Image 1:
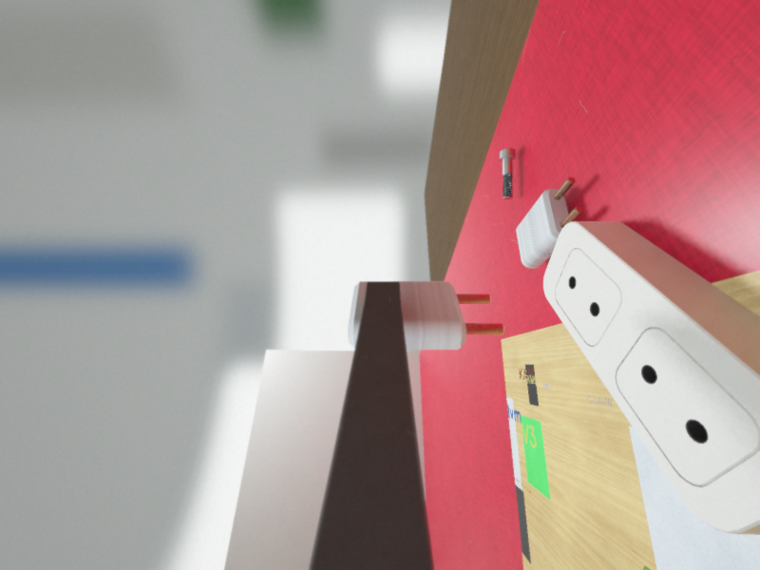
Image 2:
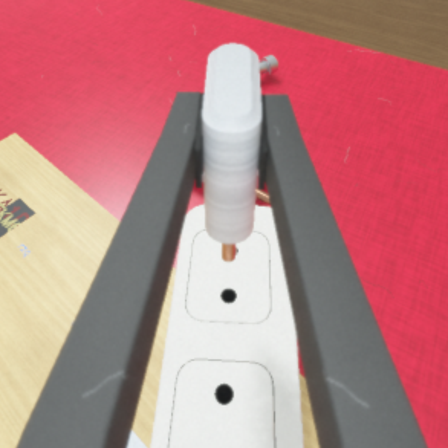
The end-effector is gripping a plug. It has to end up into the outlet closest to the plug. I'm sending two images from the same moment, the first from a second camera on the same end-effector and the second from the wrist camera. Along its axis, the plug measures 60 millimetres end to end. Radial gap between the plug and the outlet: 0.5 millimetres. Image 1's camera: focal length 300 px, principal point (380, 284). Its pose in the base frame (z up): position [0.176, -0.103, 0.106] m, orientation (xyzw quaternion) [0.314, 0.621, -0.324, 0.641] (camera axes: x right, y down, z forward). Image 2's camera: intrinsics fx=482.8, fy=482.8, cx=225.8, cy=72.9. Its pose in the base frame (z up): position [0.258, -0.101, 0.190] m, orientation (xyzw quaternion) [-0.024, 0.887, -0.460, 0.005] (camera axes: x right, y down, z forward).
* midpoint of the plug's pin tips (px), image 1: (495, 313)
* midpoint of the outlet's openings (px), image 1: (582, 295)
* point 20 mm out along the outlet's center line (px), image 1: (536, 295)
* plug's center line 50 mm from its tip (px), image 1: (375, 312)
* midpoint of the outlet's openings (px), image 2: (229, 272)
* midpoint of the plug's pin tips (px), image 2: (229, 230)
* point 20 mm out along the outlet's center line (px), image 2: (230, 240)
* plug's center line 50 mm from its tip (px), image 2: (232, 108)
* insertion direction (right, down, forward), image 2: [-0.01, 0.82, 0.58]
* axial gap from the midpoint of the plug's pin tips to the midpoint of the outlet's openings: 41.2 mm
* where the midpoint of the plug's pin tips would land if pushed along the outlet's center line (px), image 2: (227, 301)
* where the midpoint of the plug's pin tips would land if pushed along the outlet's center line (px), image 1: (597, 313)

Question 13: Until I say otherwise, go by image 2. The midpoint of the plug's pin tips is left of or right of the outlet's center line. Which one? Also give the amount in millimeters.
left, 0.6 mm

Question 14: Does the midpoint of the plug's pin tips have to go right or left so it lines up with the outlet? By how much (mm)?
right, 0.6 mm

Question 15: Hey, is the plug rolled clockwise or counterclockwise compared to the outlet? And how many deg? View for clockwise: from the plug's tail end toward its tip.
counterclockwise, 1°

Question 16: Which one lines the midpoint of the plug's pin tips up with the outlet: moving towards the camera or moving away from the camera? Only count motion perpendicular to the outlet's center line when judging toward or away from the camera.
away

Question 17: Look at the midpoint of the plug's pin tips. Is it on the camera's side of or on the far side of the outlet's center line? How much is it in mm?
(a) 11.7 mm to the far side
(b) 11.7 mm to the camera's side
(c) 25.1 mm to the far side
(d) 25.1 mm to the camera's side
b

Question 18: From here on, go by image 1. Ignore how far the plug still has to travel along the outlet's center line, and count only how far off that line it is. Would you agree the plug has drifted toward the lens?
Yes
